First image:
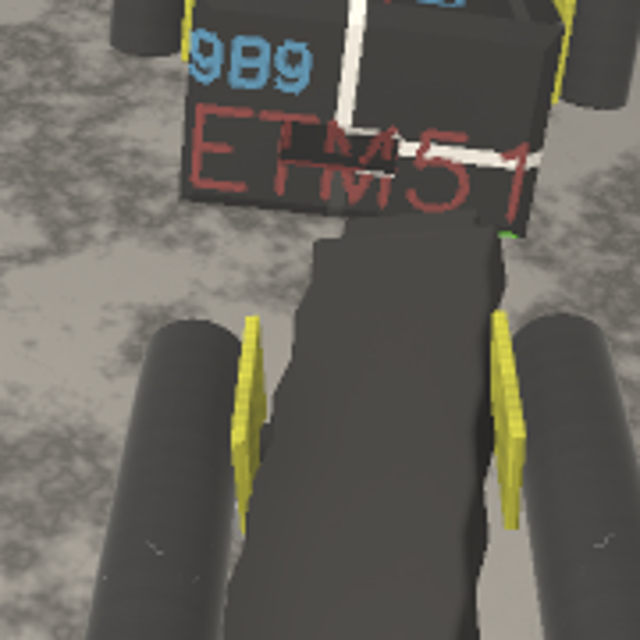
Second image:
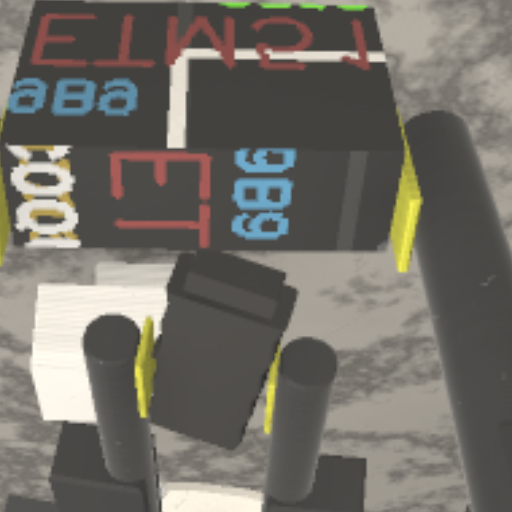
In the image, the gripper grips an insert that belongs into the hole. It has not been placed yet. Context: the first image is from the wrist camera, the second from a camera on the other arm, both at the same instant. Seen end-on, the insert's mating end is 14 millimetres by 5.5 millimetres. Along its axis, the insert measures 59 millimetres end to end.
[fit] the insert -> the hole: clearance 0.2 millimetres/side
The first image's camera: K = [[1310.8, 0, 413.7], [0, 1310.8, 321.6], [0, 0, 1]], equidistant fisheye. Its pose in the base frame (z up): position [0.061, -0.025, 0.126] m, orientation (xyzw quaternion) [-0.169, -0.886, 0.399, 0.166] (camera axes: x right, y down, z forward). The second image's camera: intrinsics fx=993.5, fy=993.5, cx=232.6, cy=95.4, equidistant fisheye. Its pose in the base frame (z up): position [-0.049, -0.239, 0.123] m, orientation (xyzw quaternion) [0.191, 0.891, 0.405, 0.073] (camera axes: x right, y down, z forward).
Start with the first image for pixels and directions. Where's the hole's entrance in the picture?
(339, 148)
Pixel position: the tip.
(414, 233)
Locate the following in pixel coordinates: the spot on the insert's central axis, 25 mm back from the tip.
(389, 388)
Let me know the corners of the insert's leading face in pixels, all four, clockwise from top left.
(349, 218), (473, 208), (479, 248), (358, 258)
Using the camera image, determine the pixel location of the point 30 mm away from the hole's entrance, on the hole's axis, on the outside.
(334, 259)
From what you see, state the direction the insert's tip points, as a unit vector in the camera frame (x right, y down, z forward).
[0.09, -0.62, 0.78]
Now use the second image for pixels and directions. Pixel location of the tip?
(237, 272)
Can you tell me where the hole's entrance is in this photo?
(180, 161)
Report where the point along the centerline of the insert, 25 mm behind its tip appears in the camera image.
(217, 346)
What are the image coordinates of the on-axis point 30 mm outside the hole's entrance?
(181, 304)
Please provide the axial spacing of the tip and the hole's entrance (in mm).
22.0
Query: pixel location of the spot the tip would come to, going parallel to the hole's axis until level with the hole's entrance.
(243, 163)
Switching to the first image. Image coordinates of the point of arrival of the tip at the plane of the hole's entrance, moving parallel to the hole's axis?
(408, 155)
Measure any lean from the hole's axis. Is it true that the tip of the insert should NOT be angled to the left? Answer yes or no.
no
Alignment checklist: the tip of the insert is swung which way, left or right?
right
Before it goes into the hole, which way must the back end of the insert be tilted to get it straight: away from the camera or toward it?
The back end must be tilted 9° toward the camera.
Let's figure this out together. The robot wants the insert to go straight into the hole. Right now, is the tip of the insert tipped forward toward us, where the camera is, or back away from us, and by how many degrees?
Forward toward us, 9 degrees.
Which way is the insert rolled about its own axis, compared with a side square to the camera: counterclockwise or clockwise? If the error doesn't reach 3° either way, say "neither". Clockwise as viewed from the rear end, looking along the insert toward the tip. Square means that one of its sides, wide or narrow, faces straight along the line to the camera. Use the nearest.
counterclockwise
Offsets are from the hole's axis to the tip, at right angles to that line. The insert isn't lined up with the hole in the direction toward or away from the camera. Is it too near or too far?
Too far
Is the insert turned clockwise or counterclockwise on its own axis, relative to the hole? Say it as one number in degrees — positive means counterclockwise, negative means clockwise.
17
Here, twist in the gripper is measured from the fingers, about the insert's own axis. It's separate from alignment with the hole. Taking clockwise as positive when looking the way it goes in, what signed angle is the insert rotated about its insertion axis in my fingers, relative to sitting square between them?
-10°
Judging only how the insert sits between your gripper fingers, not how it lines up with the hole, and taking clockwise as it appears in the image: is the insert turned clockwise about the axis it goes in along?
No
